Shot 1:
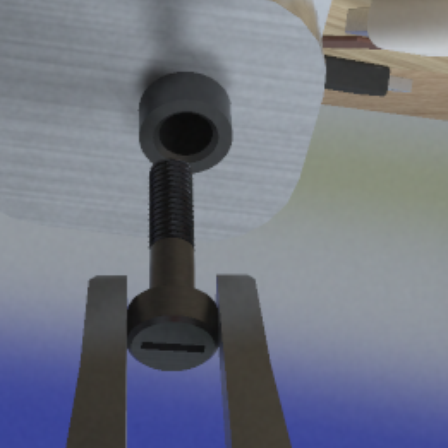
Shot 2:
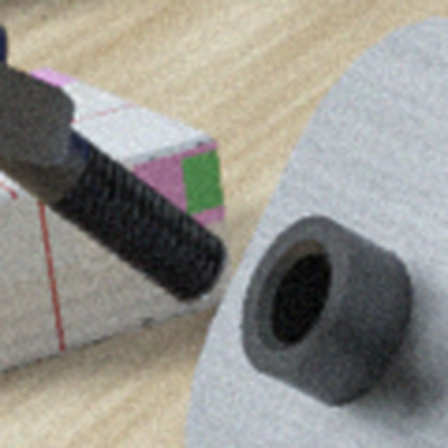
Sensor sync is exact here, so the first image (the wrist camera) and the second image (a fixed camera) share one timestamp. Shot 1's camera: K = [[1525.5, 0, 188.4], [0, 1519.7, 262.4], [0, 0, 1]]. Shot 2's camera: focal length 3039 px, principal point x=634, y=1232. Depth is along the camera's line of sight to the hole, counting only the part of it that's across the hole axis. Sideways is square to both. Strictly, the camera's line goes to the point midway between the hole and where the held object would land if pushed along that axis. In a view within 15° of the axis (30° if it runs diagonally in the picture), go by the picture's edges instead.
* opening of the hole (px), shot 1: x=185, y=137
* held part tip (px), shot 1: x=170, y=171
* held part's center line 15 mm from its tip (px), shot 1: x=172, y=274
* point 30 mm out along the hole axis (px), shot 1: x=192, y=314
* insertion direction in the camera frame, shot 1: [-0.02, -0.67, 0.74]
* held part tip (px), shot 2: x=202, y=272
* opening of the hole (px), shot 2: x=293, y=295
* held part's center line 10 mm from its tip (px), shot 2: x=84, y=185
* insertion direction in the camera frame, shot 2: [0.68, 0.17, 0.71]
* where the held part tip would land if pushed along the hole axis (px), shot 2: x=301, y=322
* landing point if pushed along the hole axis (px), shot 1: x=169, y=126
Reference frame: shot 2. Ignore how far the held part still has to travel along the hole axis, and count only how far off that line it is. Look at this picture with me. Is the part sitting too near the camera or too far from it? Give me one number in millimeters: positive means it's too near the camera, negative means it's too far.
+2.1 mm
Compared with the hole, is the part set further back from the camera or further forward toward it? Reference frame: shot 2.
Further forward
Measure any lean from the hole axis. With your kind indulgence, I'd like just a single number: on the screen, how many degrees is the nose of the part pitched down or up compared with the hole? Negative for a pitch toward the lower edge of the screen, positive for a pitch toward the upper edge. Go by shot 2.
-8°
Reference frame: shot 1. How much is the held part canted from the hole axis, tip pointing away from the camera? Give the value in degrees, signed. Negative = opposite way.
-8
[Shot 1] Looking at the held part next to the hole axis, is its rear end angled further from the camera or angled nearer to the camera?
further
